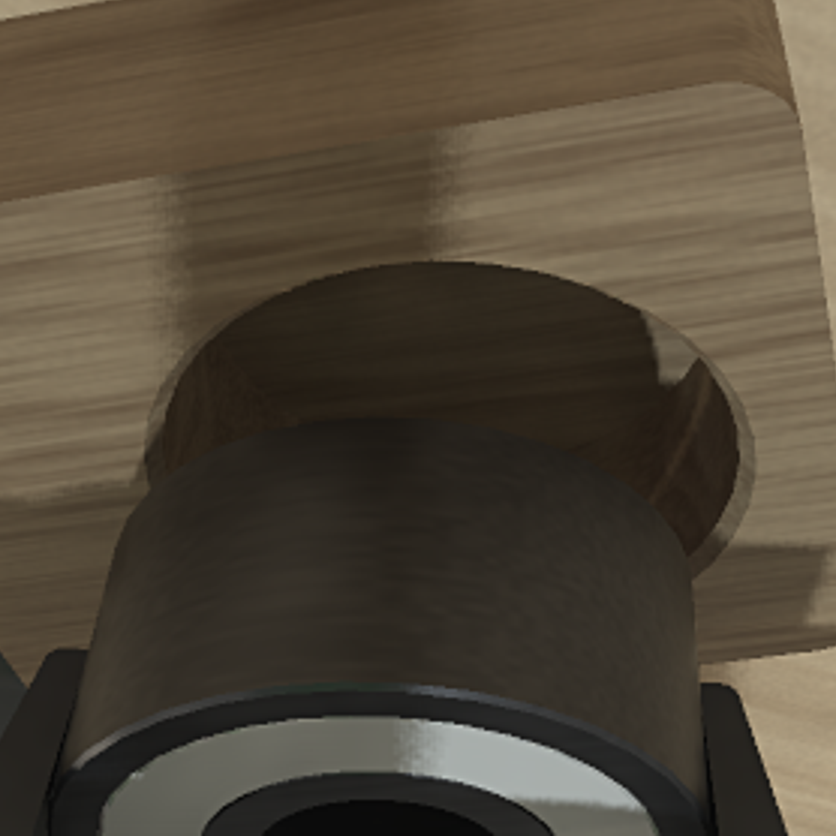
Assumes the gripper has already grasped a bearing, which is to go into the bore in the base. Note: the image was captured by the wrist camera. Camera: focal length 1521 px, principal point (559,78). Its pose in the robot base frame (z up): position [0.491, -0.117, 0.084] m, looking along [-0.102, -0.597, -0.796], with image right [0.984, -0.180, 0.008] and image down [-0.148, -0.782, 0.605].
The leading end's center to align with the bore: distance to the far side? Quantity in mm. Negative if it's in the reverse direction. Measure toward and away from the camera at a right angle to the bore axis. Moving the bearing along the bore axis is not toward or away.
-5.8

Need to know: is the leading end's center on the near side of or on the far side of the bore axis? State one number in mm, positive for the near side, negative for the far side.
-5.8

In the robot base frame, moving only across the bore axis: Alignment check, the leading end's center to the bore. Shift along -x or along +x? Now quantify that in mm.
4.0 mm +x

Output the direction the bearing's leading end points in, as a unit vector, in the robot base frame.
[0.02, 0.03, -1.00]

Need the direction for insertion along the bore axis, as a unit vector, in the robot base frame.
[0.00, 0.00, -1.00]

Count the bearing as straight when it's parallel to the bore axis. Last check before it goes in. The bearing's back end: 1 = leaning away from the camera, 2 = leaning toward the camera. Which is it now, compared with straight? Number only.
1

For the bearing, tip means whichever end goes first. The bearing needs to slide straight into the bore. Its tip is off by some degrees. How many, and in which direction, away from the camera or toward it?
2 degrees, toward the camera.

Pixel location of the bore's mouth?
(452,480)

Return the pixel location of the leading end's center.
(405,598)

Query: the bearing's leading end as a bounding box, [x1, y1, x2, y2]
[113, 417, 692, 740]

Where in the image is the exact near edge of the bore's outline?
(469,274)

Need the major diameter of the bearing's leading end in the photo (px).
579

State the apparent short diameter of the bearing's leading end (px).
322

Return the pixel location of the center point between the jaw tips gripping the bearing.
(397,687)

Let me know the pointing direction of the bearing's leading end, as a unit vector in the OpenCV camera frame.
[0.00, -0.63, 0.77]

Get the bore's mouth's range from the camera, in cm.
10.4 cm

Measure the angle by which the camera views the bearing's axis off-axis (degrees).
58

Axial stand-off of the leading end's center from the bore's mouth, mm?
5.2 mm

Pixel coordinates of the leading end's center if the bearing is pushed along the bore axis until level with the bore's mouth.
(410,532)

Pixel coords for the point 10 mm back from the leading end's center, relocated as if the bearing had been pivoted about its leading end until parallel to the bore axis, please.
(393,743)
